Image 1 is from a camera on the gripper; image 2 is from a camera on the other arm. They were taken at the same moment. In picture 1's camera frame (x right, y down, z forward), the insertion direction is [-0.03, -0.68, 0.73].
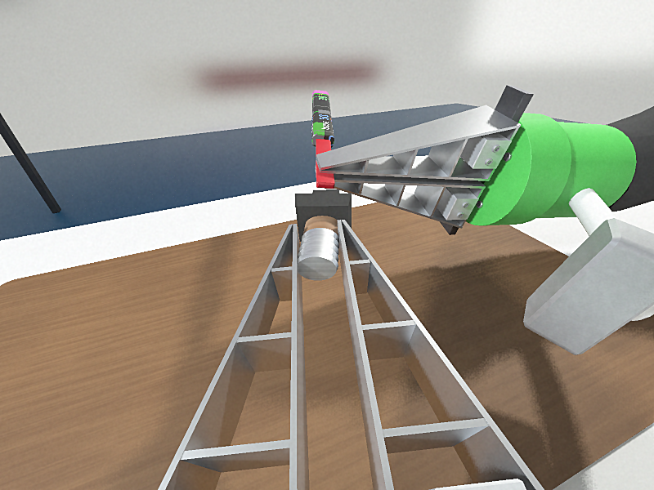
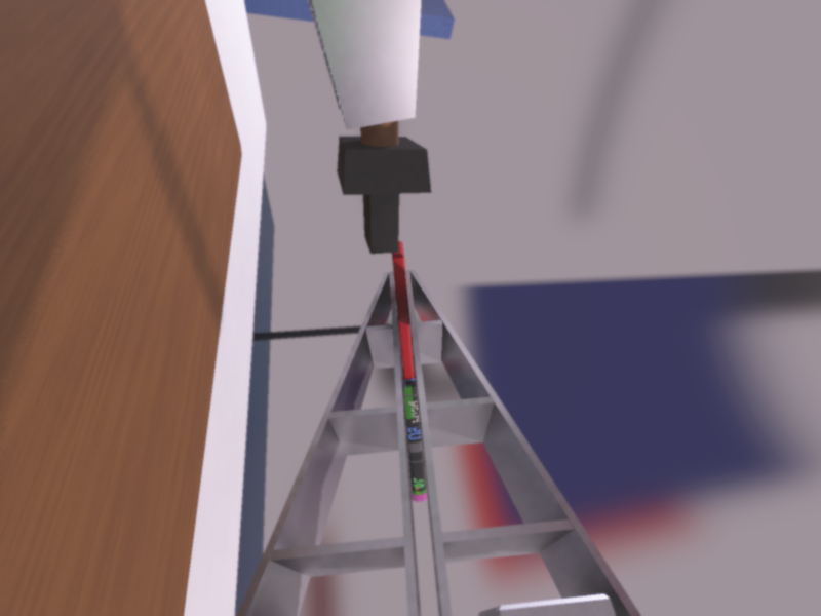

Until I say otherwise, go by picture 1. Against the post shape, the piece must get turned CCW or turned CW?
CW

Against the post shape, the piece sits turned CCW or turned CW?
CCW

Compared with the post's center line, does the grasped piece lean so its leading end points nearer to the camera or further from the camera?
Further

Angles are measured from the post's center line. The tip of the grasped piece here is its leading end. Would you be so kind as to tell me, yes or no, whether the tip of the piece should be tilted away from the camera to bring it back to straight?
No

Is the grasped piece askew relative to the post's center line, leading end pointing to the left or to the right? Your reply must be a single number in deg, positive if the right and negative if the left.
5

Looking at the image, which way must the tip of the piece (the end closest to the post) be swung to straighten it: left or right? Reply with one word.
left

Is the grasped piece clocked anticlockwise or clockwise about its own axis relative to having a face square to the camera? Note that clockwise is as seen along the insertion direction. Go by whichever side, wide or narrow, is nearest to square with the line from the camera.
Anticlockwise

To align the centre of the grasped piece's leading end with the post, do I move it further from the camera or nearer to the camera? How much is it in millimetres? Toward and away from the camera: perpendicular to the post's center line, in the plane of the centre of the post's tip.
5.1 mm nearer
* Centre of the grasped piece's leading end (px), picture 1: (326, 196)
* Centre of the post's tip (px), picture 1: (325, 186)
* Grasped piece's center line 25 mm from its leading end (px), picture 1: (323, 220)
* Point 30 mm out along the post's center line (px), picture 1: (327, 220)
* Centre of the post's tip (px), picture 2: (397, 247)
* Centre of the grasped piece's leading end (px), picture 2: (380, 244)
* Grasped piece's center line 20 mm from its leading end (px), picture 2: (379, 175)
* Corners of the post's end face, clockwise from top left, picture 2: (393, 241), (400, 240), (401, 253), (394, 254)
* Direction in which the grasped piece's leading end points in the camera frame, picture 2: [-0.03, 0.84, 0.54]
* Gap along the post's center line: 2.2 mm
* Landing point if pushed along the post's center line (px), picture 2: (381, 250)
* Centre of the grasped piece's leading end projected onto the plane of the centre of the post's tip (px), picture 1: (326, 194)
